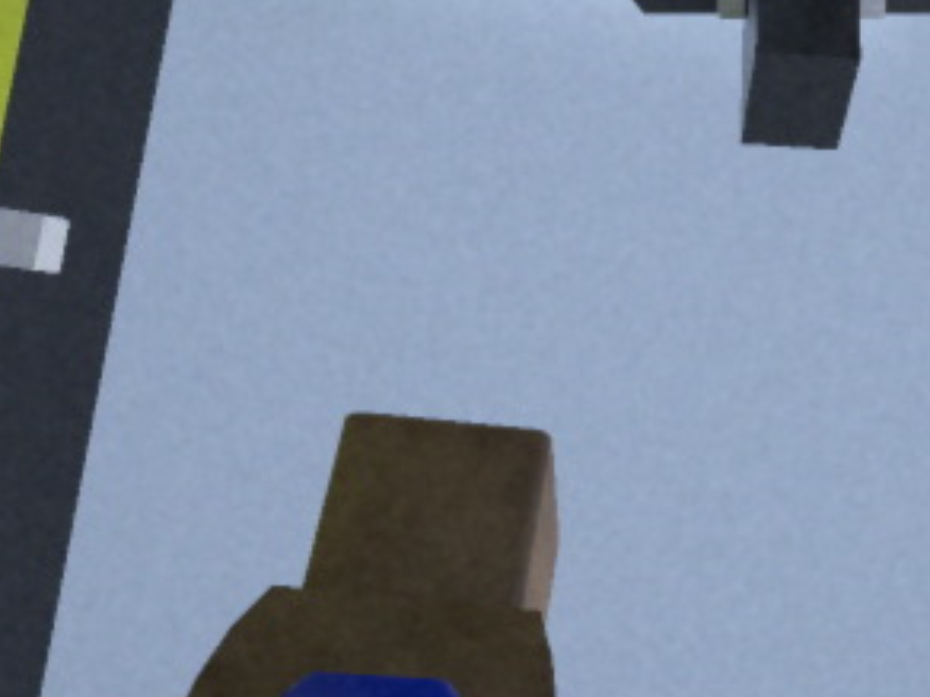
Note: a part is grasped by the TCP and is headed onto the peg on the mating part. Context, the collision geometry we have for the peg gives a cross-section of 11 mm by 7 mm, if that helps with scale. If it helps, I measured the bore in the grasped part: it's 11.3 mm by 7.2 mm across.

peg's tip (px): (798, 103)
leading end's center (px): (459, 478)
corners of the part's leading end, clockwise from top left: (344, 407), (552, 428), (560, 540), (378, 522)
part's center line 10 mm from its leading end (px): (427, 638)
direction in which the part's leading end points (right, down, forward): [0.07, -0.81, 0.58]
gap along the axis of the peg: 2.69 cm
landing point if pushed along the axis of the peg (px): (502, 111)
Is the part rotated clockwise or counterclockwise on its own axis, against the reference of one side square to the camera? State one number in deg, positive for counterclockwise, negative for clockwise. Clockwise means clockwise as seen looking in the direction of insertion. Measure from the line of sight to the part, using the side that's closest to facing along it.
9
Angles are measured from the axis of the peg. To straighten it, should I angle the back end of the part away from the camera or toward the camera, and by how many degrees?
Away from the camera, 4 degrees
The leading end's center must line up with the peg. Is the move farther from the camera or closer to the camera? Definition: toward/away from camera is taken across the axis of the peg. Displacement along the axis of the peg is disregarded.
closer
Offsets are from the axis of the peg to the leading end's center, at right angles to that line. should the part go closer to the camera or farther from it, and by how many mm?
closer to the camera, 3.2 mm
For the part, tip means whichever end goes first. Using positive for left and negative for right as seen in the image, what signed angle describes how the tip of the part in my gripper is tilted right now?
-4°
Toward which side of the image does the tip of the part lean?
Right
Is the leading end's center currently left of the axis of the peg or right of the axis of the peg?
left
